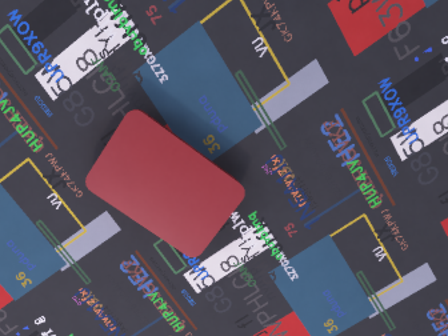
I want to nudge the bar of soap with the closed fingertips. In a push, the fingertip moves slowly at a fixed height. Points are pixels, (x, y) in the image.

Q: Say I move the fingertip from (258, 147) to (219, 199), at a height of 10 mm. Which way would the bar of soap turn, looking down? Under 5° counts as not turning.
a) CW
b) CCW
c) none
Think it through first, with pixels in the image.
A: In the image, it goes mostly down.
The center of mass is at (165, 184).
The push's line passes right of the center of mass.
Pushing down, right of the center of mass, turns it clockwise.
Answer: a
